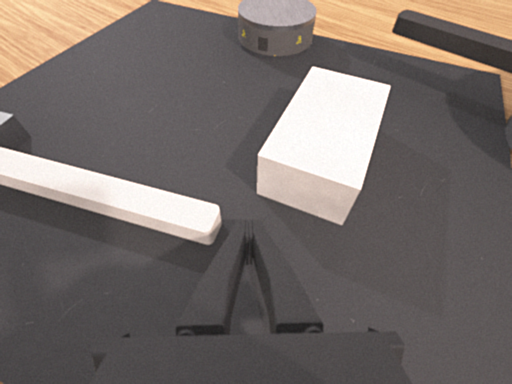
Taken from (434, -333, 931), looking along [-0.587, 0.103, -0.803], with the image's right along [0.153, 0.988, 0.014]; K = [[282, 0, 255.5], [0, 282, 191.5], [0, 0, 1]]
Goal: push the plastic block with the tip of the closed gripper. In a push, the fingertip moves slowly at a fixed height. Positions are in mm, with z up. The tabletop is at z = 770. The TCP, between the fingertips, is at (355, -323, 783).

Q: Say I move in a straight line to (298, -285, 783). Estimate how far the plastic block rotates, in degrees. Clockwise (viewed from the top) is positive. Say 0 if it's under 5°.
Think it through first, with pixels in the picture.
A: The push goes from (249, 232) to (290, 157).
In the picture, it goes mostly up.
The center of mass is at (325, 137). Projected to the push's height, it's at (324, 144).
The push's line passes left of the center of mass.
Pushing up, left of the center of mass, turns it clockwise.
Answer: 10
